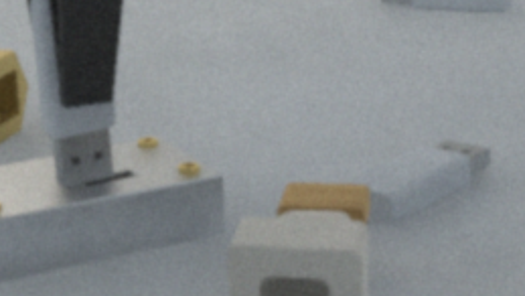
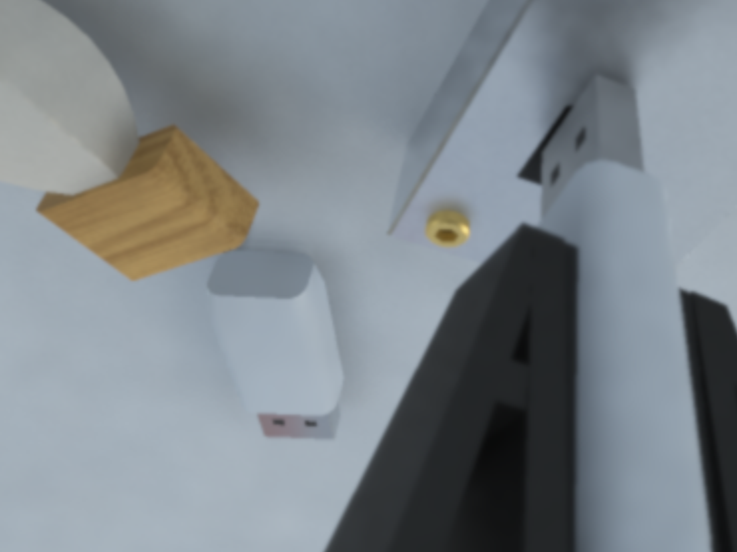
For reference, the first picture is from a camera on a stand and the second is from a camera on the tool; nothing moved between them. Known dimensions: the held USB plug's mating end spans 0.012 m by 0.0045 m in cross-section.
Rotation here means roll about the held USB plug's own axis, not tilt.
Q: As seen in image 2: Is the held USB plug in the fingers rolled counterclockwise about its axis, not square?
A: Yes
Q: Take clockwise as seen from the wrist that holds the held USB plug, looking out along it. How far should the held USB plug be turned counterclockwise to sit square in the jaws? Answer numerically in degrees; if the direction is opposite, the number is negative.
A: -7
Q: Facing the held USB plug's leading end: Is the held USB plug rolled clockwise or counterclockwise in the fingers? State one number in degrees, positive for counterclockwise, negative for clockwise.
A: -7
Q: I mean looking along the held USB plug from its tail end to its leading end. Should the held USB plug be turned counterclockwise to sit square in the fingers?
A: No
